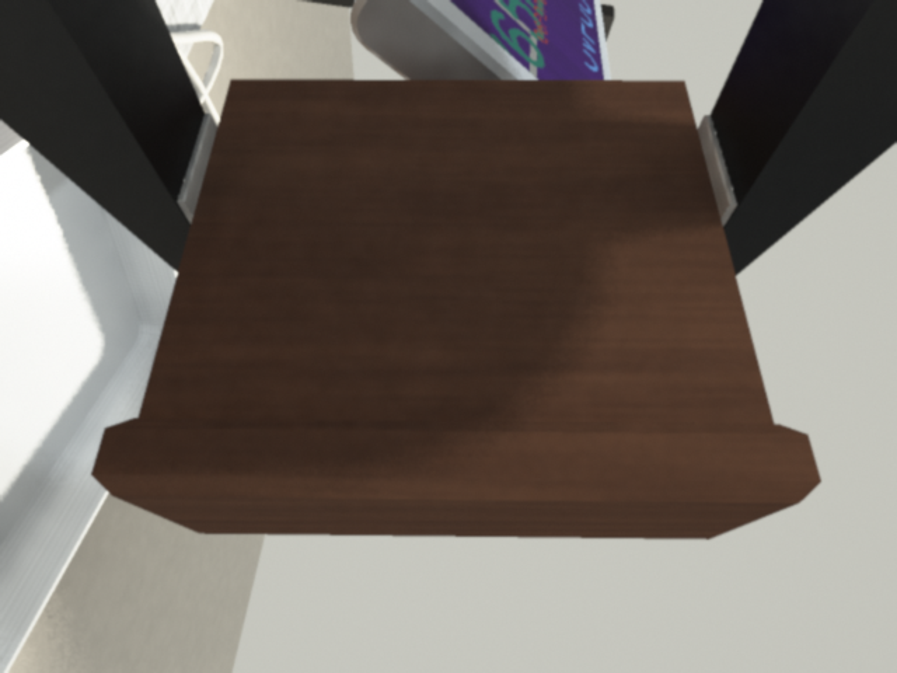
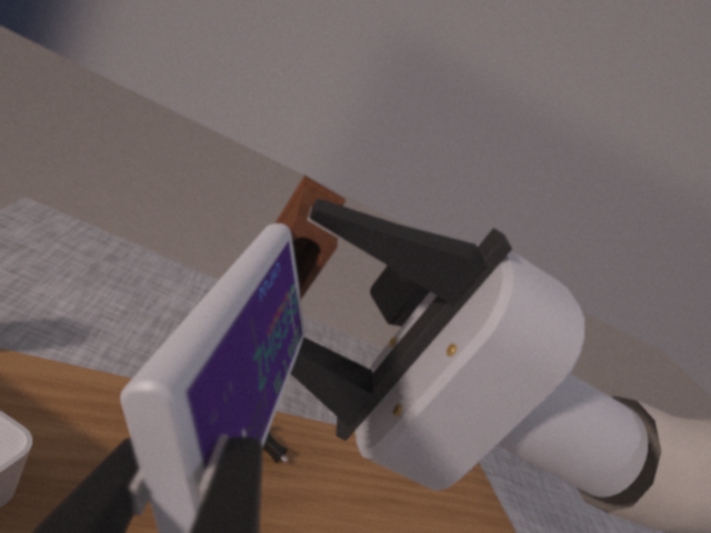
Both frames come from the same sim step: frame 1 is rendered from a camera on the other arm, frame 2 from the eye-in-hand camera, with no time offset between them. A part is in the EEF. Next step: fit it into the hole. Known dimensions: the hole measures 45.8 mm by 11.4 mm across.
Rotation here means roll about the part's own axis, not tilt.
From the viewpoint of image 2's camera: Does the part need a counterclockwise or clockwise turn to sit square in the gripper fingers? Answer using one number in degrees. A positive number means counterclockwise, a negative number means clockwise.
-5.7
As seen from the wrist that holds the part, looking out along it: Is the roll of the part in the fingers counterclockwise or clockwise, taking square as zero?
counterclockwise
